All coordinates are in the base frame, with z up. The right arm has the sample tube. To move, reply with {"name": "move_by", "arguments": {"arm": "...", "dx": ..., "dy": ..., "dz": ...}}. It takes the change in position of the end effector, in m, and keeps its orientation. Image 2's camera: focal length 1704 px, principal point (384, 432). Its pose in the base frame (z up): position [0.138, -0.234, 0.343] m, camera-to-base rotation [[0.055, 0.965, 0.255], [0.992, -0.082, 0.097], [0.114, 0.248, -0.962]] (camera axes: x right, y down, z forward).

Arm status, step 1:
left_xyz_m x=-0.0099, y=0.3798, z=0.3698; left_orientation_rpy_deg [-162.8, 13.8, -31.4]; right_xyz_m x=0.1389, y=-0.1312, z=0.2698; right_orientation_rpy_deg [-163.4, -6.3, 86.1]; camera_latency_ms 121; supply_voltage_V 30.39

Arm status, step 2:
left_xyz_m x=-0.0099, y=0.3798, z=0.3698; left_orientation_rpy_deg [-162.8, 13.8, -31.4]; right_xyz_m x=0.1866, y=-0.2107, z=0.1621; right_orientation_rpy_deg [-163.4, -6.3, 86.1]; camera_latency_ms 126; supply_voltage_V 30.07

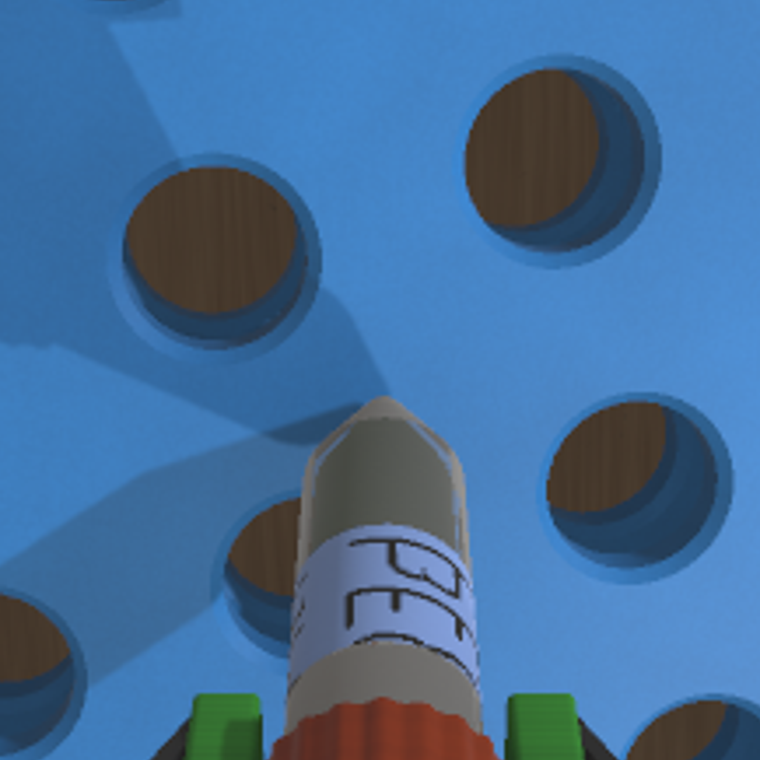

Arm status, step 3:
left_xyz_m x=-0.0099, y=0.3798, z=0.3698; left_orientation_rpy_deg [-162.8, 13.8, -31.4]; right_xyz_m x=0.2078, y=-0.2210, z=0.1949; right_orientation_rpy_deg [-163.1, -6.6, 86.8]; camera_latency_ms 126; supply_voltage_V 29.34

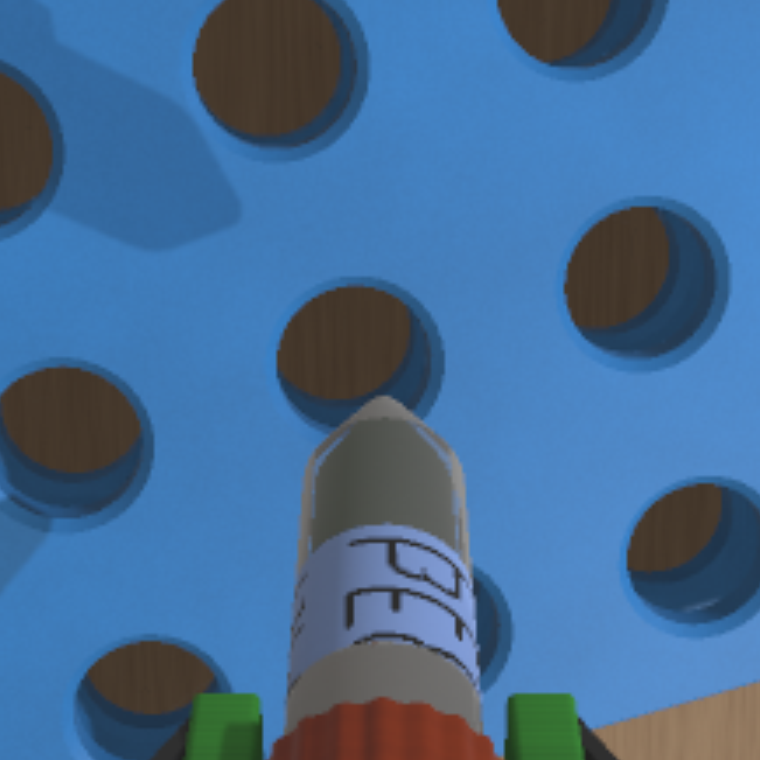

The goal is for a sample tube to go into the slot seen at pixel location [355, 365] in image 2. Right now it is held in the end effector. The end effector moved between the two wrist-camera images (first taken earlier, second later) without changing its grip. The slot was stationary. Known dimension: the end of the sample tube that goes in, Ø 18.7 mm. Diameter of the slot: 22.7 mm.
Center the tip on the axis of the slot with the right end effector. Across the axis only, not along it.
{"name": "move_by", "arguments": {"arm": "right", "dx": 0.0015, "dy": -0.0002, "dz": 0.0000}}

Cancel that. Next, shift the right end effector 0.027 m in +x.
{"name": "move_by", "arguments": {"arm": "right", "dx": 0.0270, "dy": 0.0000, "dz": 0.0000}}

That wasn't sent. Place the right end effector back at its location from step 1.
{"name": "move_by", "arguments": {"arm": "right", "dx": -0.0689, "dy": 0.0898, "dz": 0.0749}}
